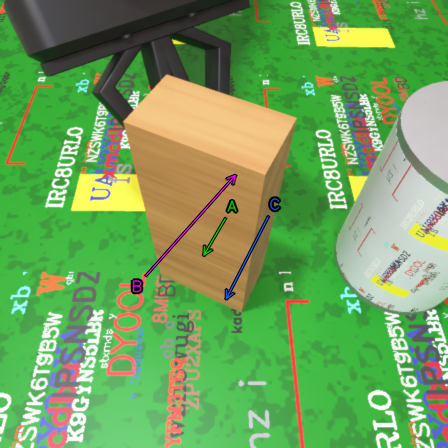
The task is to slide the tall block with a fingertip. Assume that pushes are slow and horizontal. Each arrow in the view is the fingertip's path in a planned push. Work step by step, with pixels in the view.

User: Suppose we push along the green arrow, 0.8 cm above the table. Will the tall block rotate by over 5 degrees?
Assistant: Center of mass: [211, 216]
Path: [225, 218] to [204, 254]
Looking along the push, its line passes 0.8 cm right of the center of mass.
Pushing on the right turns it counterclockwise.
Answer: Yes.
